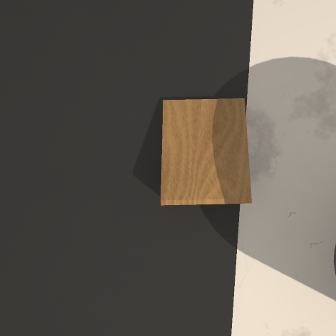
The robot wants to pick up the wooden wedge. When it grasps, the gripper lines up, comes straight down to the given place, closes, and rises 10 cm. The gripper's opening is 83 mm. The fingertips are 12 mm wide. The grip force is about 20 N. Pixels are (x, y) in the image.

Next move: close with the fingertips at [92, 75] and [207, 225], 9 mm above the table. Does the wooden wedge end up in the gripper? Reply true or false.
false
